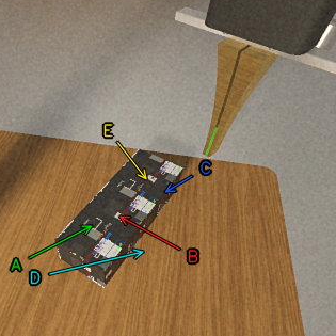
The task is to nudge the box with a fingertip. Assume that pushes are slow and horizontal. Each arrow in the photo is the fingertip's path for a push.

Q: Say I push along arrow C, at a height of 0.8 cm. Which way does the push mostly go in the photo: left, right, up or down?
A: left

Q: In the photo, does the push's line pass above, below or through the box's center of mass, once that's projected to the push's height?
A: Through it

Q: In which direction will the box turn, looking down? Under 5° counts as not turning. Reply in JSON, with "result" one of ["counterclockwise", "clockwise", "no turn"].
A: {"result": "no turn"}
